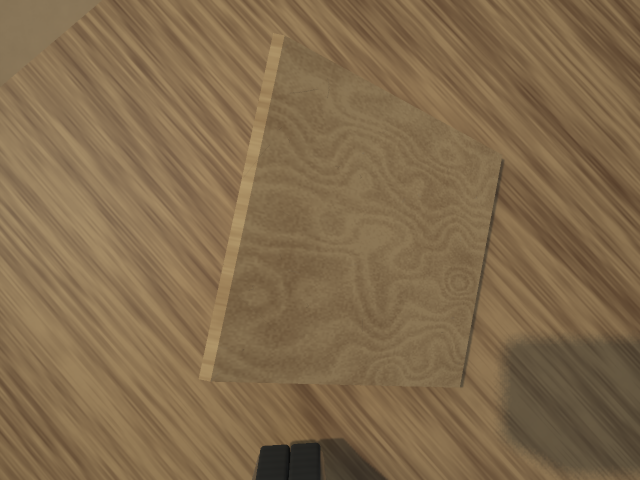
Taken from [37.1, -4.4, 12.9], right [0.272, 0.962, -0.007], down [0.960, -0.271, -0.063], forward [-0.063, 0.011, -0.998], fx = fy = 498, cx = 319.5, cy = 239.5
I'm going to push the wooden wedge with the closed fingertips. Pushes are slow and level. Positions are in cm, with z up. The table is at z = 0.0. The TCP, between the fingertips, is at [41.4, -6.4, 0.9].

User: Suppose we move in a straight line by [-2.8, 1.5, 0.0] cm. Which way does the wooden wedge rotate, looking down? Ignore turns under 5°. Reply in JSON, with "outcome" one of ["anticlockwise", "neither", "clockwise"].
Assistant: {"outcome": "neither"}

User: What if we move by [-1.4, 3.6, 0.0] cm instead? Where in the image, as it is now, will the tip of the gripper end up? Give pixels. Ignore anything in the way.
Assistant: [421, 371]

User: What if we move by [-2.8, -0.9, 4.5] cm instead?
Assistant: [164, 427]

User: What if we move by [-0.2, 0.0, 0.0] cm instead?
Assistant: [290, 463]

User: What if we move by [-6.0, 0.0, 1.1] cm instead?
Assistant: [216, 222]
